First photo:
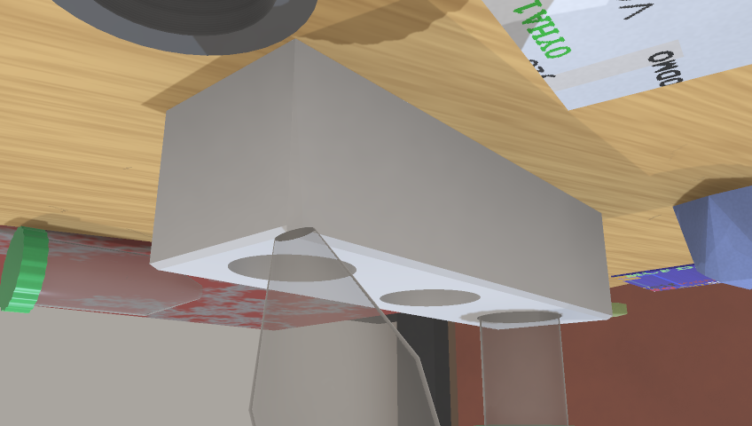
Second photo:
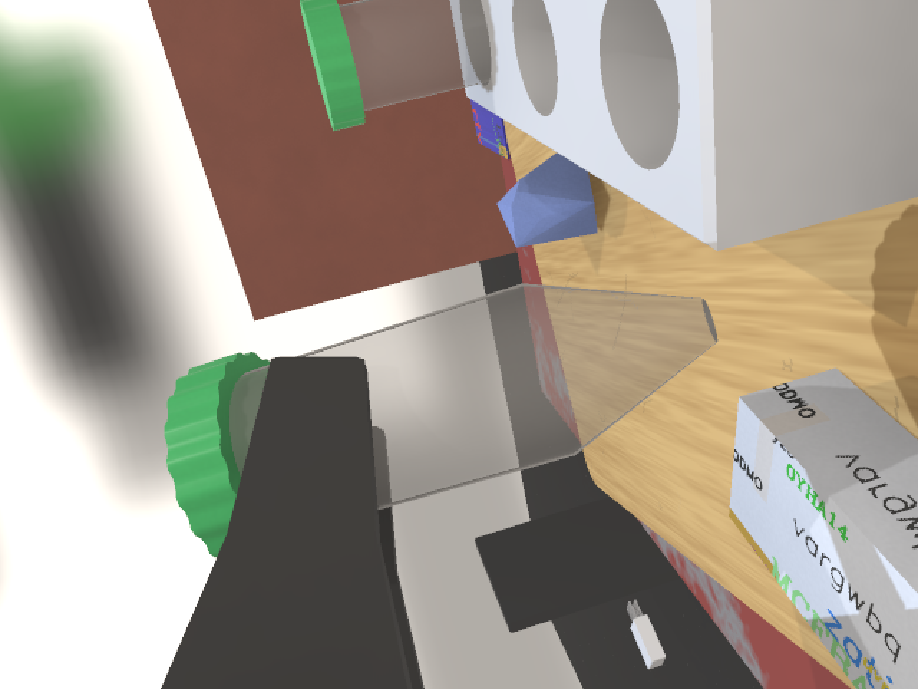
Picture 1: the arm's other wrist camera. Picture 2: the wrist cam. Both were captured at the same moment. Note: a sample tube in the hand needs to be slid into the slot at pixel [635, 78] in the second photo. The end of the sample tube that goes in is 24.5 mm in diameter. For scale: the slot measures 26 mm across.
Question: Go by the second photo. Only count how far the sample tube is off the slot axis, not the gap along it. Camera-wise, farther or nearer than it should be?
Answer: Nearer
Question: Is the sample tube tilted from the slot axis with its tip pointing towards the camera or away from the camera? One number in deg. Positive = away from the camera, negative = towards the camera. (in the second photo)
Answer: -17
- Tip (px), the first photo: [294, 234]
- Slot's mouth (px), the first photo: [293, 269]
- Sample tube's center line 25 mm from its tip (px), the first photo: [341, 404]
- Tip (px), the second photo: [709, 320]
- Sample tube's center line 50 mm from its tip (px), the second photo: [361, 424]
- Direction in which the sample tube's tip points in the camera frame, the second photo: [0.94, -0.29, -0.18]
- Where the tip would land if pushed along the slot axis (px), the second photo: [727, 315]
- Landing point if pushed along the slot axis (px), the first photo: [295, 217]
